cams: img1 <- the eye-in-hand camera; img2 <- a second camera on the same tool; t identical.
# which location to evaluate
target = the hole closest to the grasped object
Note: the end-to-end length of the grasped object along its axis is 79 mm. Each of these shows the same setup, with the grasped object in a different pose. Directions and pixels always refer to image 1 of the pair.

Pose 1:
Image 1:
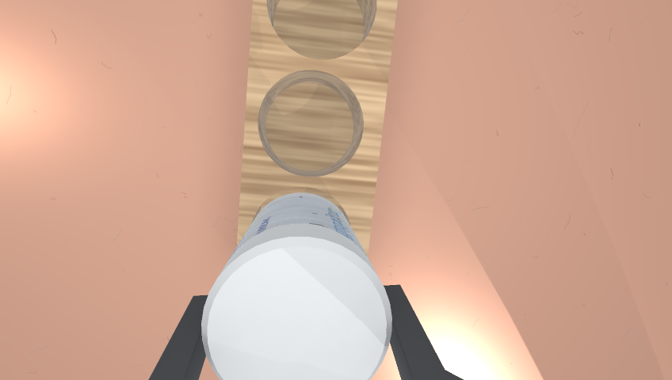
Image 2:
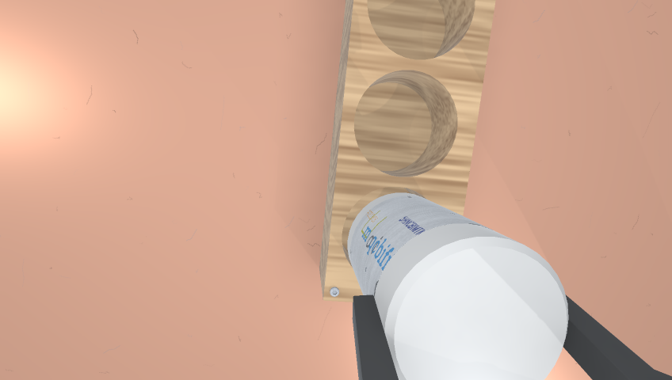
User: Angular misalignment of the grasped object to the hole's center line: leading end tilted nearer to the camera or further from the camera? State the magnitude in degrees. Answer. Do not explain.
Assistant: 0 deg
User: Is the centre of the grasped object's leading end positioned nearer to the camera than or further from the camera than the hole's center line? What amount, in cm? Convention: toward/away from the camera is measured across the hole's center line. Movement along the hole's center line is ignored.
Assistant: 0.0 cm
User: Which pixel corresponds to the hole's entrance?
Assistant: [301, 236]

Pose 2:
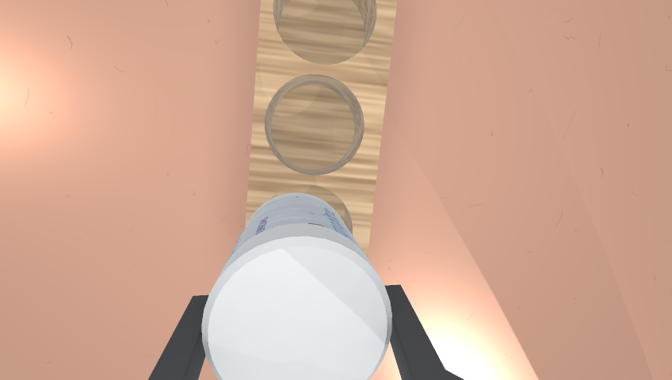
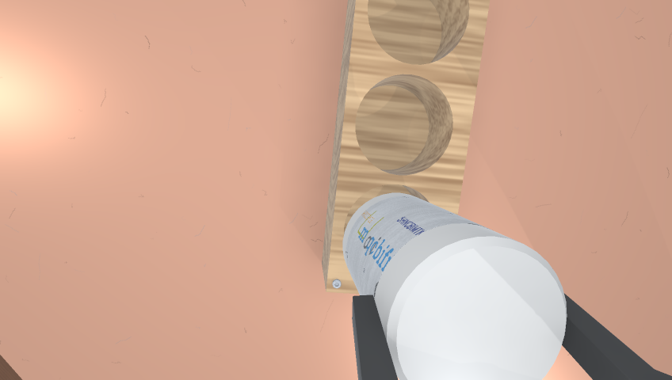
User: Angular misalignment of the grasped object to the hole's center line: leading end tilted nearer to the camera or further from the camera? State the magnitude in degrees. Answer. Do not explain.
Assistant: 0 deg
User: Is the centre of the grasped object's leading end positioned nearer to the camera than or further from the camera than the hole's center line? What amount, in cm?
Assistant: 0.0 cm
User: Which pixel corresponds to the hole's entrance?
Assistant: [305, 231]
